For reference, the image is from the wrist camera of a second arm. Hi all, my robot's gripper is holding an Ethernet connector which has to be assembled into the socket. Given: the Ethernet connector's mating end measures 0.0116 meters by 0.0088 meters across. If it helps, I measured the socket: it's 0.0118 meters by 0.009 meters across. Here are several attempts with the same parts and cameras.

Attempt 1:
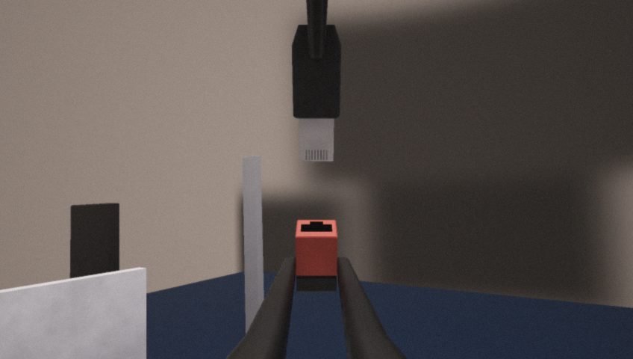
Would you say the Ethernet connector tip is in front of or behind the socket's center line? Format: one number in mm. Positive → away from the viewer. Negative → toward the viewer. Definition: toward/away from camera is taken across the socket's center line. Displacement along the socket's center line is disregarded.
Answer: 0

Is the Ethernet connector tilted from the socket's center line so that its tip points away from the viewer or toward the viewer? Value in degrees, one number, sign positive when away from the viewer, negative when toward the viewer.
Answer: 0

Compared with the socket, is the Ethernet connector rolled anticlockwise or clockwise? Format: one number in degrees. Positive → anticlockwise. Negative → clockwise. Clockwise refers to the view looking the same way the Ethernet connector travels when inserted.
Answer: 0
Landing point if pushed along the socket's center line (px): (316, 227)

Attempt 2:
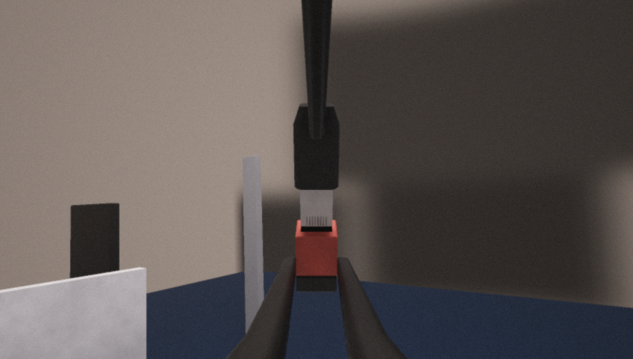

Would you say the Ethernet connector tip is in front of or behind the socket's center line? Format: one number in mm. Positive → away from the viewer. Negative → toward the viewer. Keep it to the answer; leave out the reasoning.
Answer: 0

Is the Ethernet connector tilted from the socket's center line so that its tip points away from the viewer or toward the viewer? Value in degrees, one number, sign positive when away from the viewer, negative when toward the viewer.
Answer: 0

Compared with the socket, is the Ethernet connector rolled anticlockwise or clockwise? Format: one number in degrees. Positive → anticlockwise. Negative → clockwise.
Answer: 0
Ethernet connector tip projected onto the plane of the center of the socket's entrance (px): (316, 227)

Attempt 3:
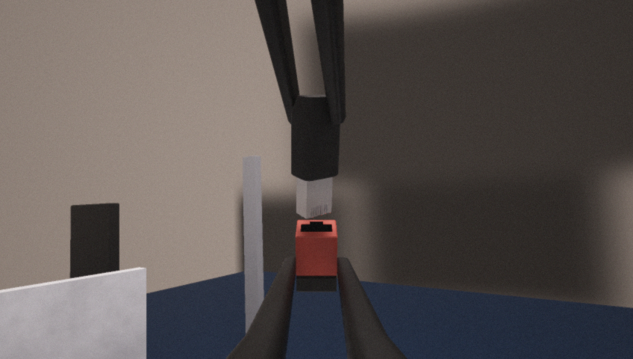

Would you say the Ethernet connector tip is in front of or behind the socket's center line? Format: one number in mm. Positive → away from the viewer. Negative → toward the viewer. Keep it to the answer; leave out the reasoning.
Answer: 3

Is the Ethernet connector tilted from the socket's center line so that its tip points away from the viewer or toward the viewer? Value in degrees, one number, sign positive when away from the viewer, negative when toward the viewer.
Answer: -1

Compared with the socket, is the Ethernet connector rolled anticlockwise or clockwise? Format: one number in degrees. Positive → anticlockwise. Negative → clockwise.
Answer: 36
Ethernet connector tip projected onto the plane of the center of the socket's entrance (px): (314, 224)

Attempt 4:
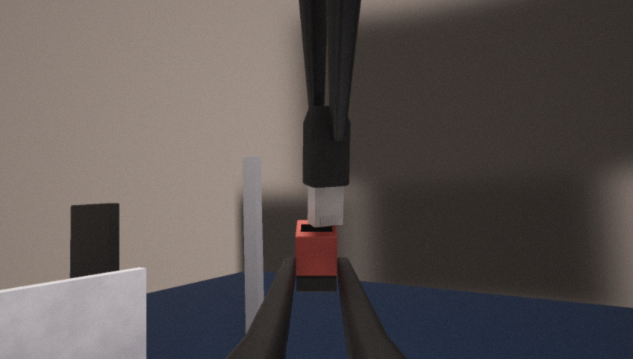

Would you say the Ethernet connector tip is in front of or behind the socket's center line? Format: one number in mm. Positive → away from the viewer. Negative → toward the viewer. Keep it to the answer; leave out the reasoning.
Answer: 1

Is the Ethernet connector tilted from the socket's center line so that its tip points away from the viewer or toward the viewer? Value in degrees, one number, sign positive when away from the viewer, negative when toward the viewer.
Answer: -10

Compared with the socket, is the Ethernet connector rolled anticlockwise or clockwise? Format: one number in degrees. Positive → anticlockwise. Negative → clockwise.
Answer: 24
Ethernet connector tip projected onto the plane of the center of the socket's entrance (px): (325, 226)

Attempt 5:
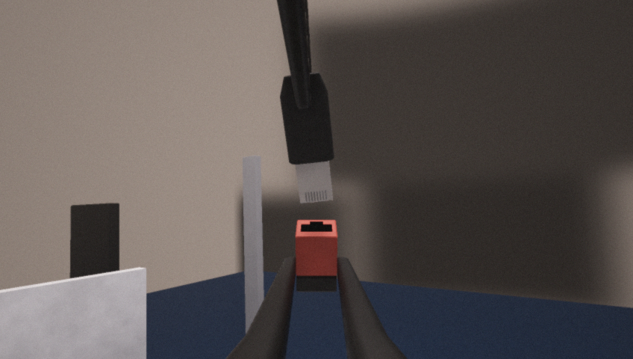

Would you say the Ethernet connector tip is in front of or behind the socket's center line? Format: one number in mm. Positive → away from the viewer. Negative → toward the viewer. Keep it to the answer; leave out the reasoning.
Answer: -1

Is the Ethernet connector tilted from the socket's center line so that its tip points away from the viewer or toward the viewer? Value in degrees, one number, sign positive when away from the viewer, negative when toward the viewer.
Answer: 0

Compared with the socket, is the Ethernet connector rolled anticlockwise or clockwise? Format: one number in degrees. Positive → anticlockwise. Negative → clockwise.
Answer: 0
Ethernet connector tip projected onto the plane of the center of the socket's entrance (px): (316, 229)
